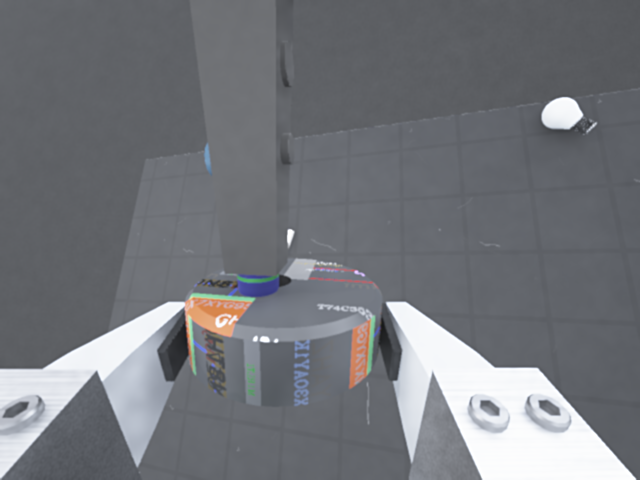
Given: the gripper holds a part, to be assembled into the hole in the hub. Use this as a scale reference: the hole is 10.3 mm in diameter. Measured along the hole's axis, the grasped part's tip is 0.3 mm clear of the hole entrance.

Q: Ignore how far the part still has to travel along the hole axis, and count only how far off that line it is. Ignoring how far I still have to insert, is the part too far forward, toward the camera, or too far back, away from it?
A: It's too far forward.
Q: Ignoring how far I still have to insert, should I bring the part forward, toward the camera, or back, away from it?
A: I should bring it back.
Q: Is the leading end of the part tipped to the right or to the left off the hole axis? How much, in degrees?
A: Right, 1°
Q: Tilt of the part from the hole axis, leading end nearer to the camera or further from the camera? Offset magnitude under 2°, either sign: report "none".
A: none
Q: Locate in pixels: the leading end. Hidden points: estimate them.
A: (259, 289)
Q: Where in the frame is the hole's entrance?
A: (272, 280)
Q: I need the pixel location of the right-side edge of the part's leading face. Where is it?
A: (278, 288)
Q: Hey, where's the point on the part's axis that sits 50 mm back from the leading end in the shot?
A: (248, 64)
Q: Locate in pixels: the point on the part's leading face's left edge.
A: (239, 290)
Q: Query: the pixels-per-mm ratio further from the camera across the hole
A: 1.3
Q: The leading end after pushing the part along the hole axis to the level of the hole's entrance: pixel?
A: (259, 290)
